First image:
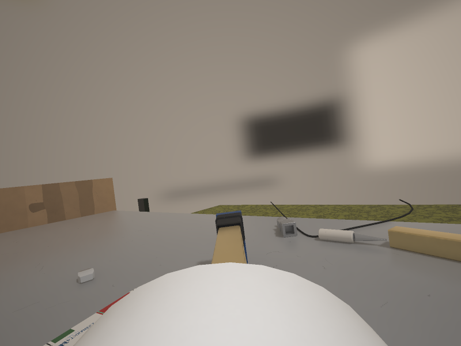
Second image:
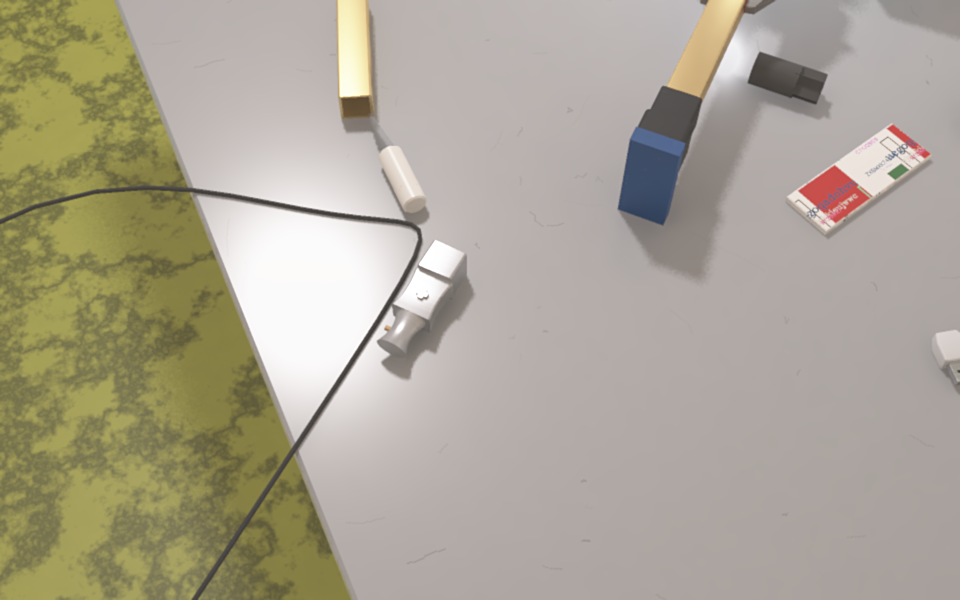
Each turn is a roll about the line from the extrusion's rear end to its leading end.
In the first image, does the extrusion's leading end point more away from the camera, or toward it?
Away
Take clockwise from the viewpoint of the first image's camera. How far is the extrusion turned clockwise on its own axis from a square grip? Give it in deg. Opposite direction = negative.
-7.4
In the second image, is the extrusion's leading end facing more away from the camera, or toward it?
Toward
